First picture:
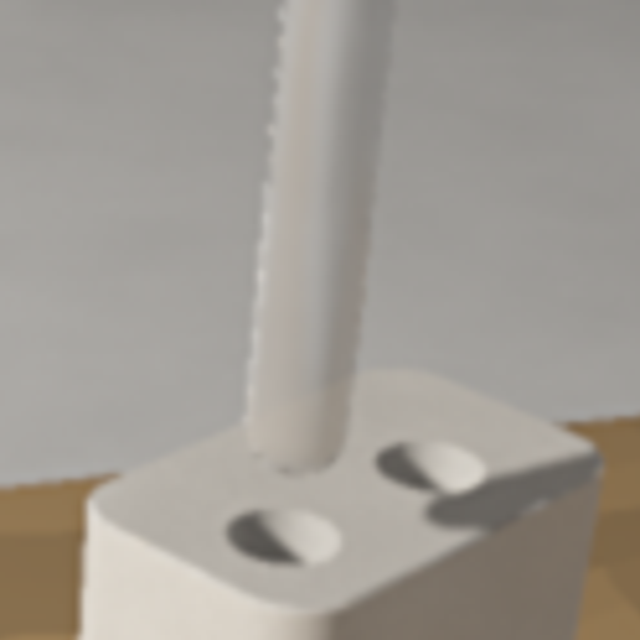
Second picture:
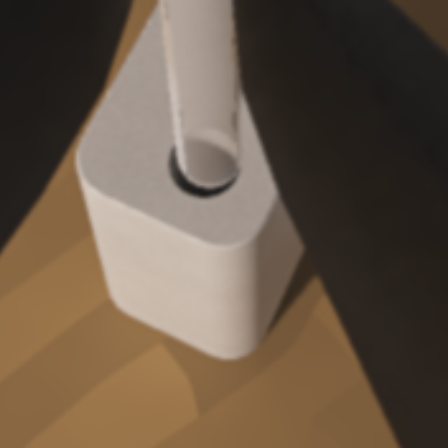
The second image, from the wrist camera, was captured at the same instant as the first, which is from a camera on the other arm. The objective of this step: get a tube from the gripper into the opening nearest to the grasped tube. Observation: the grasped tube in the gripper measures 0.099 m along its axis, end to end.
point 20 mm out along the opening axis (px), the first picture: [305, 316]
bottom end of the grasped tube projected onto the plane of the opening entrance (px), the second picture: [212, 189]
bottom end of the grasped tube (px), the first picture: [293, 469]
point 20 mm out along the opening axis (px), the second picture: [199, 99]
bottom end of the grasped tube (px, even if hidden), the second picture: [211, 165]
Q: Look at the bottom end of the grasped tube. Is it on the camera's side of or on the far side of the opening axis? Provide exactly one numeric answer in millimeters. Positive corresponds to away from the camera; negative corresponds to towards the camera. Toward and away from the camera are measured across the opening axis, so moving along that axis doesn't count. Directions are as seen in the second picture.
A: -4
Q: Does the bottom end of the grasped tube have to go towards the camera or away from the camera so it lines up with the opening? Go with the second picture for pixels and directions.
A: away
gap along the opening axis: 8 mm
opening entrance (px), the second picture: [204, 162]
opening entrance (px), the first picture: [283, 536]
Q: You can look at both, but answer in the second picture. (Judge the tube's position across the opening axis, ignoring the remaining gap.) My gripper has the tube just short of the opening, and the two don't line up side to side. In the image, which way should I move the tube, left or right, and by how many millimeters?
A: Left, 1 mm
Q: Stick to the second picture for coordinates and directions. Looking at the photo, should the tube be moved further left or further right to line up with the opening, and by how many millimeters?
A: Further left, 1 mm
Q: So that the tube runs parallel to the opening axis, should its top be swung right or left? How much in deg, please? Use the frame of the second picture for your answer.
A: 0.0 deg
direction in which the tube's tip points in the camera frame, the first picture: [-0.05, 0.86, 0.51]
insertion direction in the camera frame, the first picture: [-0.05, 0.86, 0.51]
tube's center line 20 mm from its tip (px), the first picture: [316, 237]
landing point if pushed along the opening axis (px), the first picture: [284, 559]
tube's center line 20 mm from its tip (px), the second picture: [206, 99]
